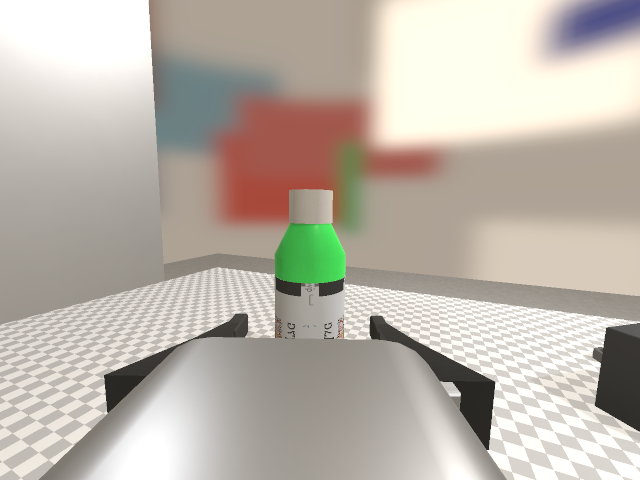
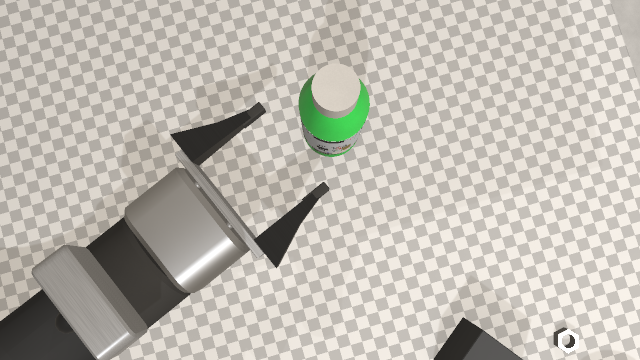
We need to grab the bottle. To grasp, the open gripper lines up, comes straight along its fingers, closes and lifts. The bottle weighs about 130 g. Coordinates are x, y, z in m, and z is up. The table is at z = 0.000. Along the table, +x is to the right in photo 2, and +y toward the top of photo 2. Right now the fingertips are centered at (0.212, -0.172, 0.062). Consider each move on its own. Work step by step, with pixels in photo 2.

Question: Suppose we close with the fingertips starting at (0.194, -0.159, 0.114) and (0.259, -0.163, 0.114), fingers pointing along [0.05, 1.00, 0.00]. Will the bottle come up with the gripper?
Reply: Open fingertips: (261, 113) and (368, 119)
Their height above the table: 0.114 m
Way in: clear.
The fingers overlap it by 0.001 m from their tips.
They only catch its edge, so the first finger pushes it aside.
Answer: No.

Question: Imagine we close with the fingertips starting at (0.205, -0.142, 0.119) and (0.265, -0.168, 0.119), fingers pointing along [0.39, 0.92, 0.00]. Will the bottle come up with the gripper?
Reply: Open fingertips: (278, 84) and (378, 125)
Their height above the table: 0.119 m
Way in: clear.
The fingers overlap it by 0.006 m from their tips.
They only catch its edge, so the first finger pushes it aside.
Answer: No.

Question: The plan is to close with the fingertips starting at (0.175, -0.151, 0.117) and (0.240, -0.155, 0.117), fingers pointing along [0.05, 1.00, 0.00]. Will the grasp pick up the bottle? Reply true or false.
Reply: Open fingertips: (229, 99) and (337, 105)
Their height above the table: 0.117 m
Way in: a finger hits the bottle at (337, 119).
Answer: false
